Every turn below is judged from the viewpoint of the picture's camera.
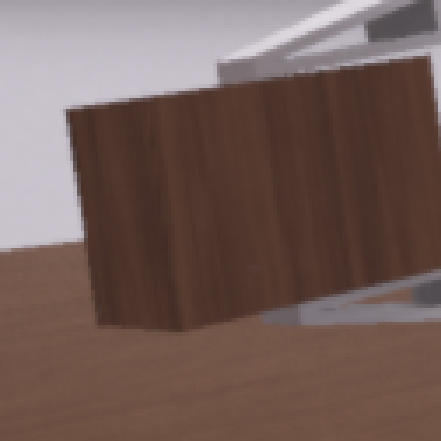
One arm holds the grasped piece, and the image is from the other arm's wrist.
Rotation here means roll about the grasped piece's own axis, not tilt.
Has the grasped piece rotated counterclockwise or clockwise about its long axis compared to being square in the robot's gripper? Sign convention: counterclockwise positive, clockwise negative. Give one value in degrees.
0
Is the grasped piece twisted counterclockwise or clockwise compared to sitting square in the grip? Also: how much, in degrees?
0 degrees
